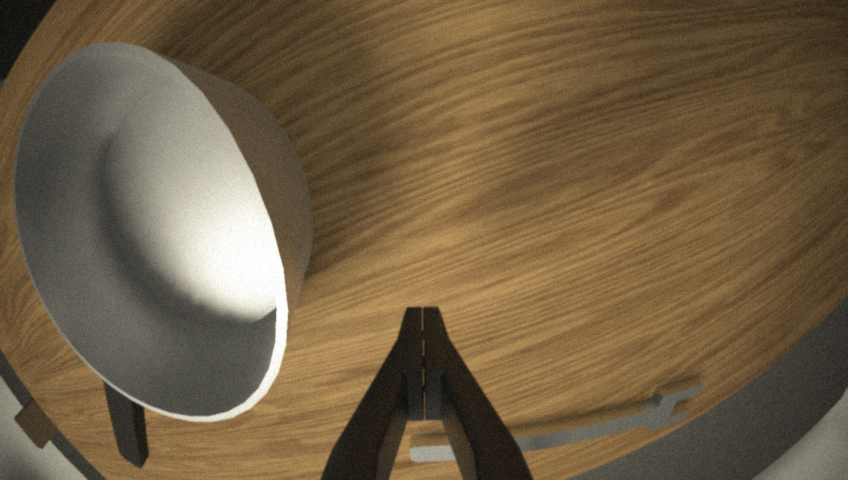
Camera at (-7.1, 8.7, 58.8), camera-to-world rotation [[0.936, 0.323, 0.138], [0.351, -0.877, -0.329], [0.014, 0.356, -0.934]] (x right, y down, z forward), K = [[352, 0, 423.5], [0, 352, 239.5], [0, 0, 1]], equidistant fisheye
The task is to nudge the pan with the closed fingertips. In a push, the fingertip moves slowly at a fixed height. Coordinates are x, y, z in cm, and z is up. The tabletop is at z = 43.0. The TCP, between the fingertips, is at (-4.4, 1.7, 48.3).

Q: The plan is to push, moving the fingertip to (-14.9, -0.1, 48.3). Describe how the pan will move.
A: It slides along with almost no turn.

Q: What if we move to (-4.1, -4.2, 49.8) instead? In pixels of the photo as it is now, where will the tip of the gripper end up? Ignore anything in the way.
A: (380, 453)

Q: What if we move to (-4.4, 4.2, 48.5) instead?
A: (449, 275)

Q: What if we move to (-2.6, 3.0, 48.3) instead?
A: (481, 315)

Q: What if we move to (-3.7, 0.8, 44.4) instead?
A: (427, 300)
